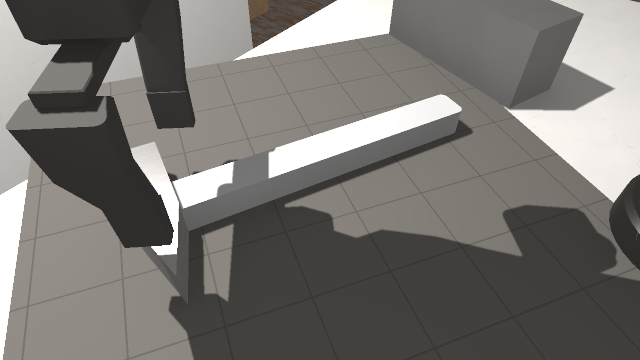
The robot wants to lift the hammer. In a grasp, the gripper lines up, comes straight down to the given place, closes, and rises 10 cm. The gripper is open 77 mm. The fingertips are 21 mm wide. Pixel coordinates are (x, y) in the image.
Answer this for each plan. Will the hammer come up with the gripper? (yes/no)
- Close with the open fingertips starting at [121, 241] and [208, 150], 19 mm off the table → yes
